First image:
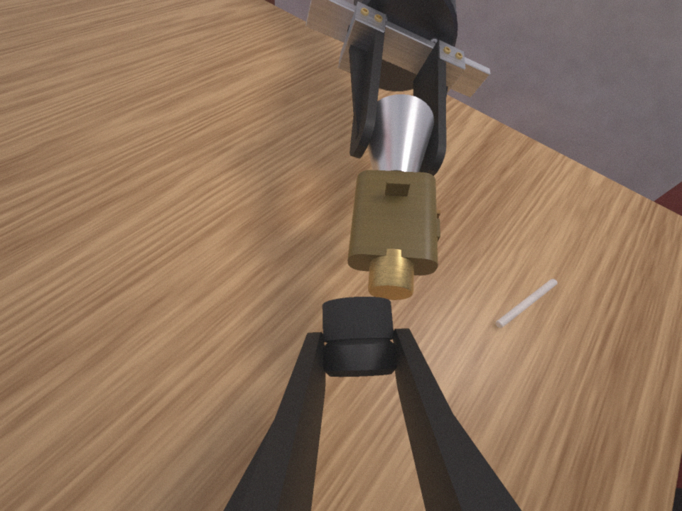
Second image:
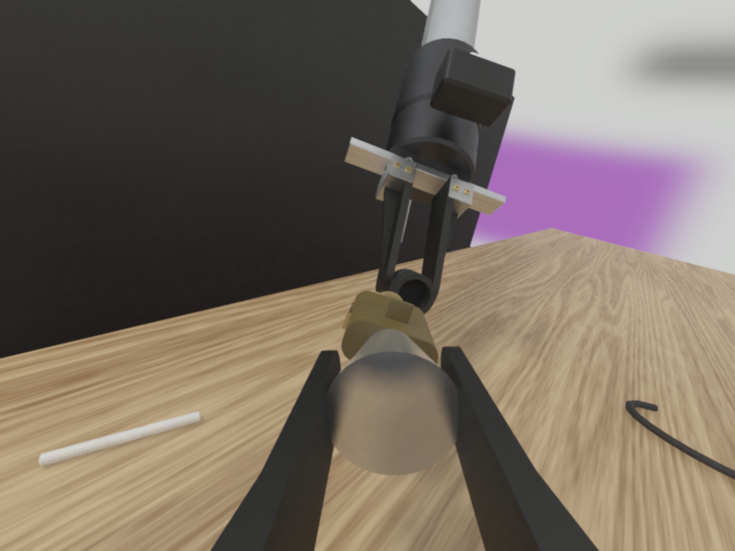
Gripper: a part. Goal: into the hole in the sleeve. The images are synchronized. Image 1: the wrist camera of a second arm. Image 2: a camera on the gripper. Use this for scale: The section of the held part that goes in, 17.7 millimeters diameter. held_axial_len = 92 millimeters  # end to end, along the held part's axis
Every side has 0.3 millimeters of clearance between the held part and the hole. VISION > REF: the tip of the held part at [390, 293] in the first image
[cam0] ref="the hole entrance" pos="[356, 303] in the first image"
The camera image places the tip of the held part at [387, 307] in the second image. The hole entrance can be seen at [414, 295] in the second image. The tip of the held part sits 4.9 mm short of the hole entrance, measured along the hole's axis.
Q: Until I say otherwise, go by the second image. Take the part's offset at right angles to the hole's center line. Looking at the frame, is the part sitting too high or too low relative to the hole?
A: Too low
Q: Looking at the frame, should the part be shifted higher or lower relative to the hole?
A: Higher
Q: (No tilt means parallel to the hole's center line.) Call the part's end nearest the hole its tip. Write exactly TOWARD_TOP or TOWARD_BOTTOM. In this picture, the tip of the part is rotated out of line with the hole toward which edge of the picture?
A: TOWARD_TOP
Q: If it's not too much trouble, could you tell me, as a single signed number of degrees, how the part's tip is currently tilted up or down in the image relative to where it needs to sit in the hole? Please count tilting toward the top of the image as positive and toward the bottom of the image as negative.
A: +4°
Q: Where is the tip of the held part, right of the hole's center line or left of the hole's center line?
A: left
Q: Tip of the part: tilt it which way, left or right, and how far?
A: 10° to the left
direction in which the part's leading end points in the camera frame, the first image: [-0.11, 0.90, -0.43]
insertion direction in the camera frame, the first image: [0.04, 0.95, -0.32]
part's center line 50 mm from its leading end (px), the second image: [389, 347]
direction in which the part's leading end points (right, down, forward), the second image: [0.05, -0.21, 0.98]
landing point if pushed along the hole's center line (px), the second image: [386, 304]
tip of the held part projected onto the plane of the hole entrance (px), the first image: [391, 305]
